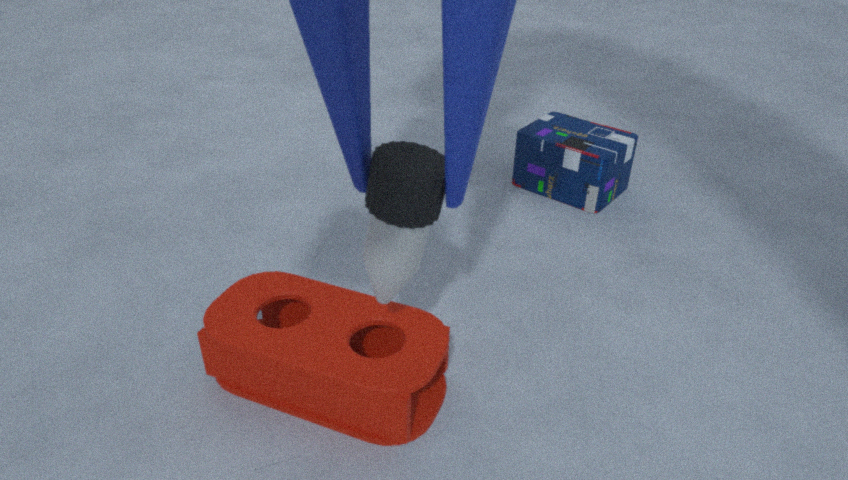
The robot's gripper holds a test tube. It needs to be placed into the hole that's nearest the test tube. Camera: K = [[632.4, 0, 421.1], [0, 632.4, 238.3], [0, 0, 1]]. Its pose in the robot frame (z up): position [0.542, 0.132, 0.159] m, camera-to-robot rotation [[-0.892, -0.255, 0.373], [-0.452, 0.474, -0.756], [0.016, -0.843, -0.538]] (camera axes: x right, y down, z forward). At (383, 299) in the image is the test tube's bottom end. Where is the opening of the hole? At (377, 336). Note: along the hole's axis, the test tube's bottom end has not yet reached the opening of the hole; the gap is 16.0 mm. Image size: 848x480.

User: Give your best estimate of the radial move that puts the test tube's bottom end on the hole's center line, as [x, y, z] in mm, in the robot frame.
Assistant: [2.6, 0.0, 0.0]
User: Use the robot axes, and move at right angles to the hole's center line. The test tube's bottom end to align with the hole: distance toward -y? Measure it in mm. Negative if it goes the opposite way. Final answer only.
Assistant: 0.0
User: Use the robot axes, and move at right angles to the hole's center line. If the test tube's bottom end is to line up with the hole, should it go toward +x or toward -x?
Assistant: +x
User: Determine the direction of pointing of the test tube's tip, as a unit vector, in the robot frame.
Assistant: [0.17, 0.04, -0.98]
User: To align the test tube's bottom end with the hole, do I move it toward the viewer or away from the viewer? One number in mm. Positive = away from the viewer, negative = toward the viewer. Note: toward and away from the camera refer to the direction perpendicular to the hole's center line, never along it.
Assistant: 1.4
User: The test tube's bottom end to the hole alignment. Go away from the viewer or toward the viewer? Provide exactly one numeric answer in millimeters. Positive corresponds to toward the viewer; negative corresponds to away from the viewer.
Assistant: -1.4
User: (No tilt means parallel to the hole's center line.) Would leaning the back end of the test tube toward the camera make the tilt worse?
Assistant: Yes
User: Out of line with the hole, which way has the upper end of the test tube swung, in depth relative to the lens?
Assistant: Toward the lens
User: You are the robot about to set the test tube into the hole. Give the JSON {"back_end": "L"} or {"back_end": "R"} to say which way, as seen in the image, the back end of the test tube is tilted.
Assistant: {"back_end": "R"}
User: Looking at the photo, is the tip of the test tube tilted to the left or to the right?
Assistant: To the left.
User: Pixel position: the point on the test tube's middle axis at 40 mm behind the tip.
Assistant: (406, 186)
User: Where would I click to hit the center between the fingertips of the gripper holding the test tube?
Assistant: (408, 196)
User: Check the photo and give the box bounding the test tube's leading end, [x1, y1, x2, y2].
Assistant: [376, 294, 390, 304]
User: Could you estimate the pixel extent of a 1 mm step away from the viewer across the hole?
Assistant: 2.1
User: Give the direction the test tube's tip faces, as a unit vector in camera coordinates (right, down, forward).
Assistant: [-0.19, 0.81, 0.56]
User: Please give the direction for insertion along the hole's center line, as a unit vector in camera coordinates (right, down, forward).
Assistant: [-0.02, 0.84, 0.54]
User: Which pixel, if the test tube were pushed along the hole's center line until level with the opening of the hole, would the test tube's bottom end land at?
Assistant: (384, 339)
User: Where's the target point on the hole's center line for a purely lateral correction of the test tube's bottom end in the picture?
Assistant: (375, 296)
